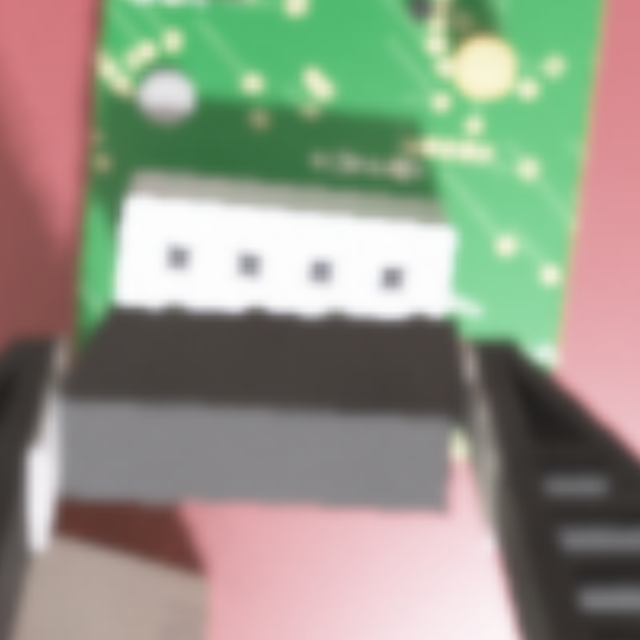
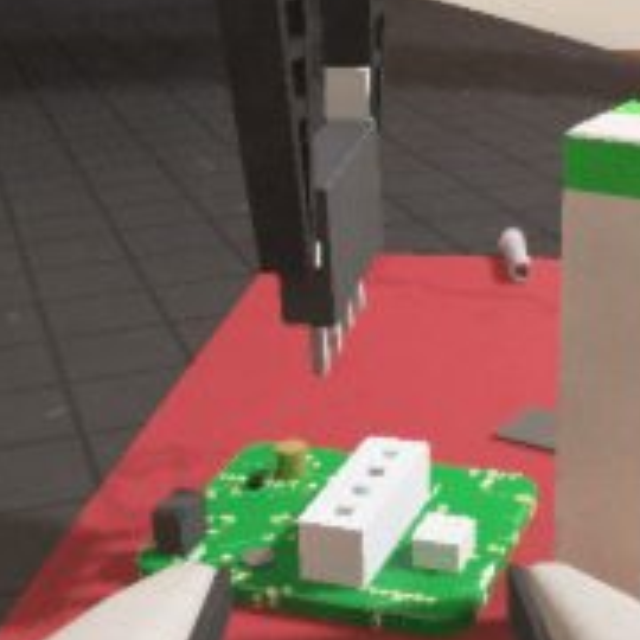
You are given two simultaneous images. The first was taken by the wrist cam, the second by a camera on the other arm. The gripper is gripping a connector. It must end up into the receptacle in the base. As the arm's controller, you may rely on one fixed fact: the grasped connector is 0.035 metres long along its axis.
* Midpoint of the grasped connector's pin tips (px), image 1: [296, 313]
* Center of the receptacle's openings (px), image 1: [284, 267]
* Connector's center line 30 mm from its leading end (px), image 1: [257, 434]
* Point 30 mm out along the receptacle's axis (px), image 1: [287, 365]
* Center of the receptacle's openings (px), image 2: [366, 480]
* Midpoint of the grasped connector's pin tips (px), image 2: [339, 338]
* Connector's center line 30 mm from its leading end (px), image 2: [328, 178]
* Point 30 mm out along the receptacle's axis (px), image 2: [361, 324]
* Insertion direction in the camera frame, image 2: [0.03, 0.91, 0.40]
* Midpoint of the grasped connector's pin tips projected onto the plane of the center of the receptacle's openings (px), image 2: [344, 475]
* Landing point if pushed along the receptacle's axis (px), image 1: [292, 231]

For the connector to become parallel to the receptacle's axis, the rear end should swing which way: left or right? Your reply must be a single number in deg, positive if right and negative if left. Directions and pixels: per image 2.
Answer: 1.4

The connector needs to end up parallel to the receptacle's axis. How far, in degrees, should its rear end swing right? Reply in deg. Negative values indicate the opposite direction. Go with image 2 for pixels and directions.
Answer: 1.4

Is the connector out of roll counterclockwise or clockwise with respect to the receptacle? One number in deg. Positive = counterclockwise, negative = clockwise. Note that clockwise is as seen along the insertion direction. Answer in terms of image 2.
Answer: 5.8

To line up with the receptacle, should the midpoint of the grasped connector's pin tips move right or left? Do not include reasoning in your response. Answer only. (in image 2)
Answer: Right

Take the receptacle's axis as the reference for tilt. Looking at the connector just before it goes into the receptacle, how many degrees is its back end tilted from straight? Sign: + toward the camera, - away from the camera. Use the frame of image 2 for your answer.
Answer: +7.0°

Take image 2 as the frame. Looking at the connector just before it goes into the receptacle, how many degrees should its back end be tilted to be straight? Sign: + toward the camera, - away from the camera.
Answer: -7.0°

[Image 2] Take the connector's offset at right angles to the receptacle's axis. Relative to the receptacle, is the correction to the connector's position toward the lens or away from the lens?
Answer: Toward the lens

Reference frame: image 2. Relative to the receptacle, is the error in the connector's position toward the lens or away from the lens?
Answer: Away from the lens
